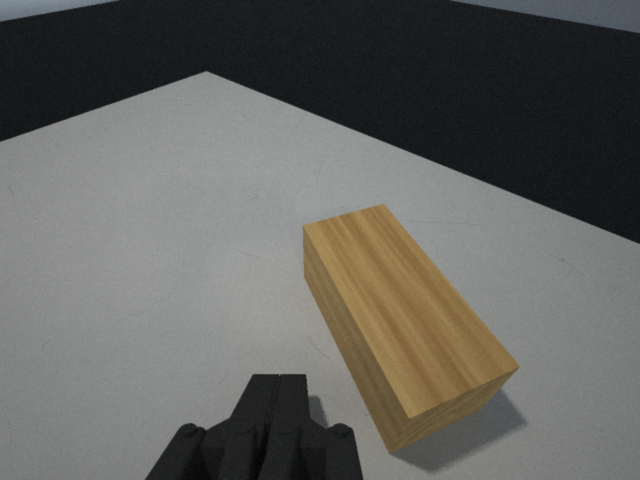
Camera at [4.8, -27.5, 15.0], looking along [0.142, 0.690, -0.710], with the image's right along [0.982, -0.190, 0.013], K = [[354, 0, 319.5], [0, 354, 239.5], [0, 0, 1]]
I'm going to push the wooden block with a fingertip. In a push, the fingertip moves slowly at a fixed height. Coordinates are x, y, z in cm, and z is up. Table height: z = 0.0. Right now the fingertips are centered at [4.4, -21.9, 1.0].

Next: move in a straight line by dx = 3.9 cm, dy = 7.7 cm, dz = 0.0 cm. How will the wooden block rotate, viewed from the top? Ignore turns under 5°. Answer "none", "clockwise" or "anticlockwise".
clockwise

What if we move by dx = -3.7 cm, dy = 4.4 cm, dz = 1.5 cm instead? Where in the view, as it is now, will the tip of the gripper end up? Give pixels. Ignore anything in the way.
[179, 293]
